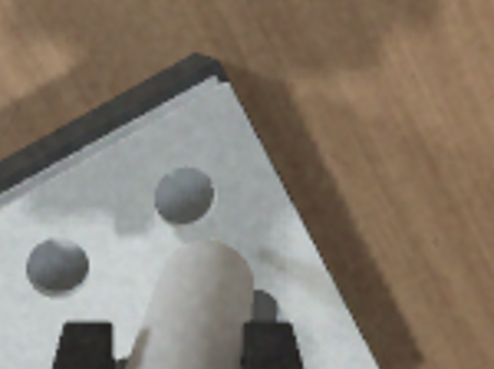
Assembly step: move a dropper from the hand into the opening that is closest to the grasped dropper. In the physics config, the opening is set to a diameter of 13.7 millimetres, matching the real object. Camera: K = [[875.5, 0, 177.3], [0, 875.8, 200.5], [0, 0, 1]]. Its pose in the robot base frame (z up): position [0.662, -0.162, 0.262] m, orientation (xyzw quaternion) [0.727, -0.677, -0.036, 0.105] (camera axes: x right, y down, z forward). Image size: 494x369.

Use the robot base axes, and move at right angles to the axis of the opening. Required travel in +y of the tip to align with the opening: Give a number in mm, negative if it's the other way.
6.6
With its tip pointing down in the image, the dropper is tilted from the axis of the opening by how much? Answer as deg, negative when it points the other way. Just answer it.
-7
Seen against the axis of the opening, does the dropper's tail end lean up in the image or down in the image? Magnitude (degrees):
down, 7°
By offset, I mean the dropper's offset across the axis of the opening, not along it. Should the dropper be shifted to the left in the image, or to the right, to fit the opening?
It should be shifted to the left.
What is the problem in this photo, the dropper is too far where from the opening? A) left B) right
B
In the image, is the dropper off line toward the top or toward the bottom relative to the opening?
Toward the bottom
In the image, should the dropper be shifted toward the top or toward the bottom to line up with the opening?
Toward the top
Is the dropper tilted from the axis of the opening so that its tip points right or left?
right
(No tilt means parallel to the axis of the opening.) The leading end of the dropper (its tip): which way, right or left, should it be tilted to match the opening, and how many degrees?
Left, 12°
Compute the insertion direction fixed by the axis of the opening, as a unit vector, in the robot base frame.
[0.00, 0.00, -1.00]
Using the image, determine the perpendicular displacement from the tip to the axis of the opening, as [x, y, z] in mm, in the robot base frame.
[8.3, 6.6, 0.0]
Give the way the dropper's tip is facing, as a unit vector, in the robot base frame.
[0.13, -0.20, -0.97]
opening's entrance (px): (185, 198)
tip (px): (216, 244)
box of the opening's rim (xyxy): [154, 167, 216, 228]
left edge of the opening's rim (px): (154, 198)
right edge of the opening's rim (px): (216, 197)
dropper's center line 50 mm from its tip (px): (189, 357)
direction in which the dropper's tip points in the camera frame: [0.13, -0.31, 0.94]
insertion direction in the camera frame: [-0.09, -0.20, 0.98]
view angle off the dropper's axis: 22°
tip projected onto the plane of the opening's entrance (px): (212, 236)
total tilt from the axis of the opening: 14°
